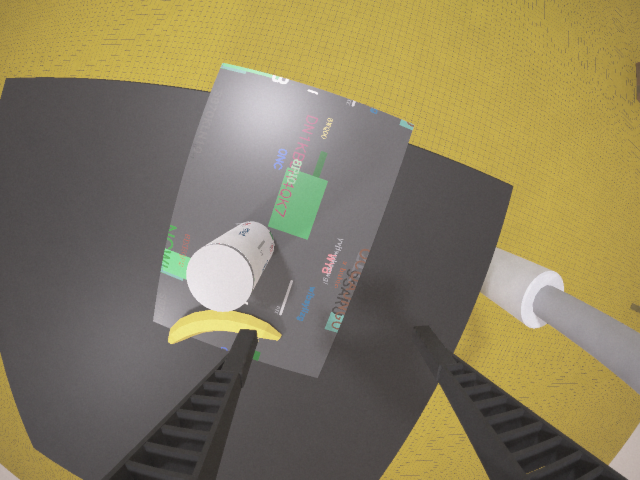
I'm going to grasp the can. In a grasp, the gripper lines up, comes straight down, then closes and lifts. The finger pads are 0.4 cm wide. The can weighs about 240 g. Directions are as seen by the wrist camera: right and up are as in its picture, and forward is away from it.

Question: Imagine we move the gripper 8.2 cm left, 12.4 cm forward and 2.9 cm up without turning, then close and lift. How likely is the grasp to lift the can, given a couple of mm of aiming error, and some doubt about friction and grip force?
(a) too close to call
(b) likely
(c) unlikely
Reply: b

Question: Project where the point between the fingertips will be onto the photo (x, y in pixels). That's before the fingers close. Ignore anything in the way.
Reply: (232, 256)

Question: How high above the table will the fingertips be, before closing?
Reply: 9.5 cm
